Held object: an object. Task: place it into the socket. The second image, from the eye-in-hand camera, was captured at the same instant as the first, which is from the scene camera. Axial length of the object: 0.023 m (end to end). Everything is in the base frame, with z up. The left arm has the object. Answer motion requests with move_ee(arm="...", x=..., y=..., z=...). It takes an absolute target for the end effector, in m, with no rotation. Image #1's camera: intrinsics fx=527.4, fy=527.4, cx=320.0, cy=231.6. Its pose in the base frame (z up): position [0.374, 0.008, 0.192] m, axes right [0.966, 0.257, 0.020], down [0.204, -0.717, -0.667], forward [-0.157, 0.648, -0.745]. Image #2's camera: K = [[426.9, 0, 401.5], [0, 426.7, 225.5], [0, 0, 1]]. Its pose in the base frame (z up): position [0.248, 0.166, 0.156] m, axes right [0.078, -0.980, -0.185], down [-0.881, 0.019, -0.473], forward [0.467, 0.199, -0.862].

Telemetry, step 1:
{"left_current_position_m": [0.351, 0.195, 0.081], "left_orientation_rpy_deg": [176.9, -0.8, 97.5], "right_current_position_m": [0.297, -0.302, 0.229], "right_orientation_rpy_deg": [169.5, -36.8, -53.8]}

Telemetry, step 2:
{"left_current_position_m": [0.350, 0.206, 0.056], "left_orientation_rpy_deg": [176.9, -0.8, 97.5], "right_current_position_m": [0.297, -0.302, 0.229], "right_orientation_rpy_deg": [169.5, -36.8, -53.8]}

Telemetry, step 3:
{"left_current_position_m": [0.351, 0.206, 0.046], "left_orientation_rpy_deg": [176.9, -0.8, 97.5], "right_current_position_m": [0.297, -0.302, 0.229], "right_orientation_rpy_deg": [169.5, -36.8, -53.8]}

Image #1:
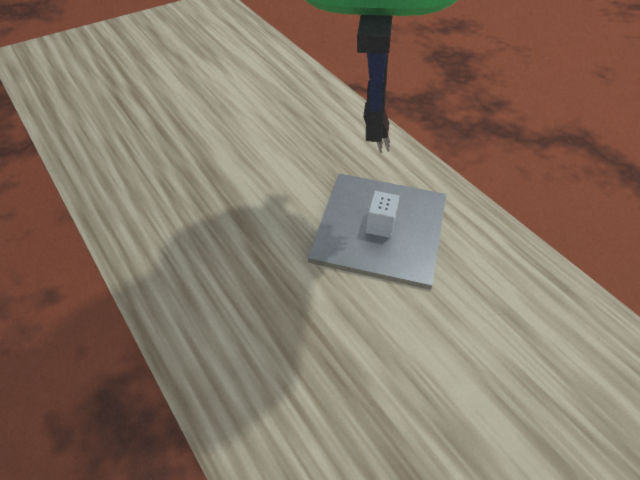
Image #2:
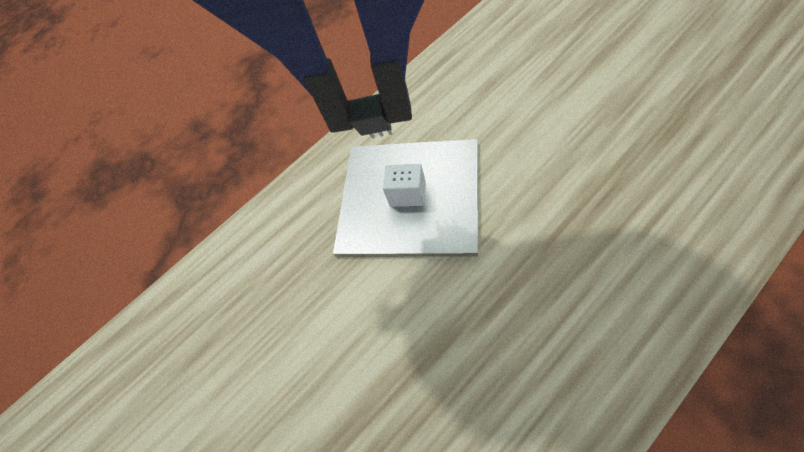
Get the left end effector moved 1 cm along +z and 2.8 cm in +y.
move_ee(arm="left", x=0.351, y=0.234, z=0.056)

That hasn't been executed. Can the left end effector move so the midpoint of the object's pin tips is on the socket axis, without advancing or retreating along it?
move_ee(arm="left", x=0.355, y=0.205, z=0.046)
